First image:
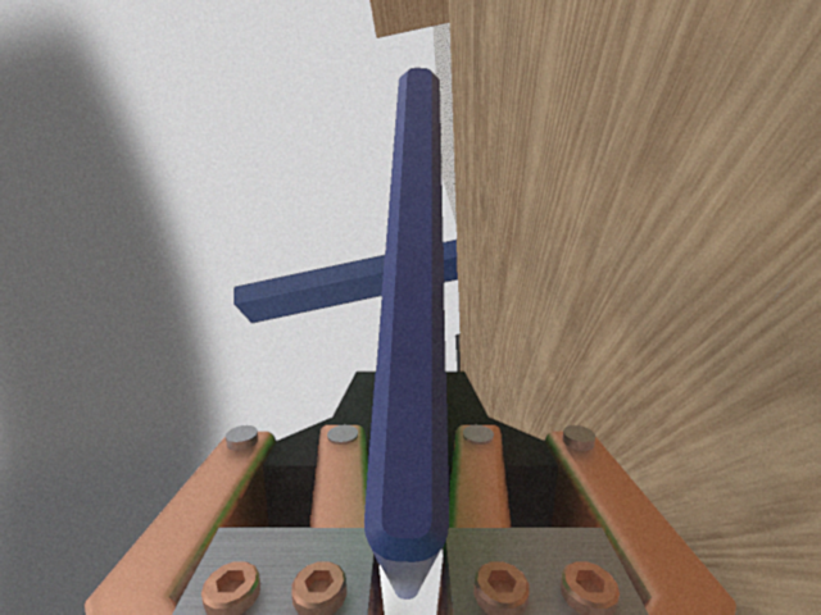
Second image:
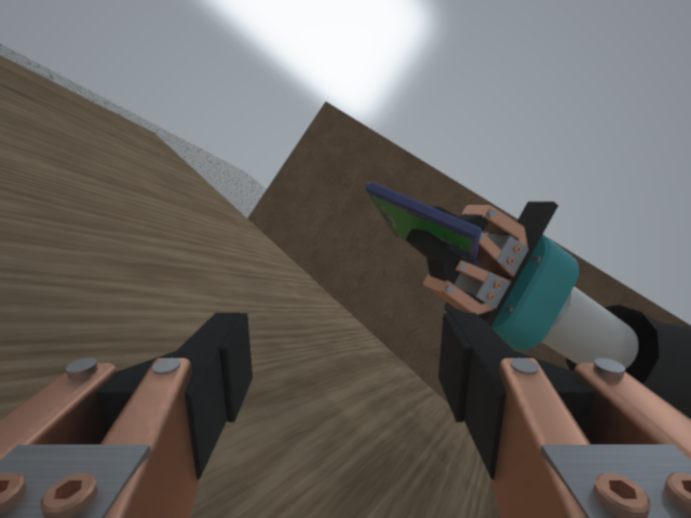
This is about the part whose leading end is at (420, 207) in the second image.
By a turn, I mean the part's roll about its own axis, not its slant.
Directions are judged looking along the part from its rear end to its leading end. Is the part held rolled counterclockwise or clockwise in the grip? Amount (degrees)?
clockwise, 2 deg

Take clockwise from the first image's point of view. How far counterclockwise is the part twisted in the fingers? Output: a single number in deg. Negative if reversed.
-2

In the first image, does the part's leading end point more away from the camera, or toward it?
away
